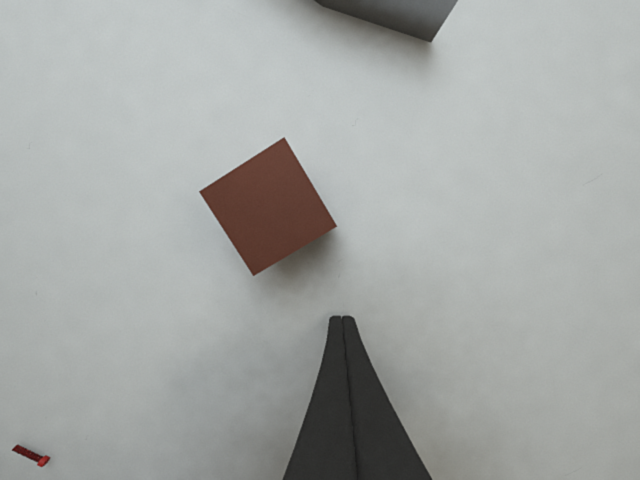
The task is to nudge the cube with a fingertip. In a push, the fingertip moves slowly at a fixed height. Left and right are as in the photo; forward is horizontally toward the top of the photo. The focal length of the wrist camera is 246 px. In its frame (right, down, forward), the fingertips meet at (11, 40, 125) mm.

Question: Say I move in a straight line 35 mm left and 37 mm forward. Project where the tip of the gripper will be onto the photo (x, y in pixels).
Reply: (270, 244)

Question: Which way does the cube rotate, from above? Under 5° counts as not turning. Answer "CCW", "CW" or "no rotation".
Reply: CW
